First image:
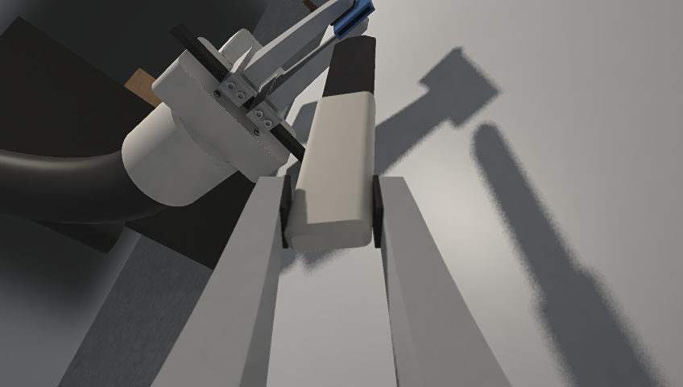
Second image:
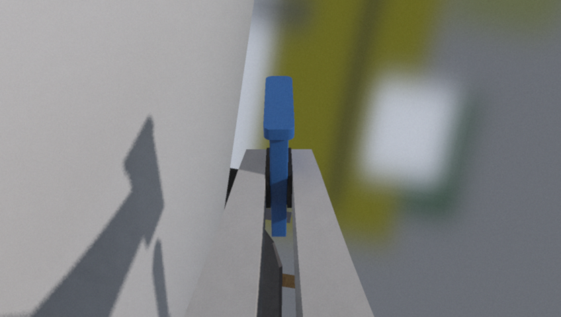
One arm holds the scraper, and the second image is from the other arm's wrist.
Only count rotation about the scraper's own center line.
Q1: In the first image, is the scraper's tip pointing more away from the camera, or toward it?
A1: away

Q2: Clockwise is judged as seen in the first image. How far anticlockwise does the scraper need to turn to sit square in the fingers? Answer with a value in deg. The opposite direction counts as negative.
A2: -11.2
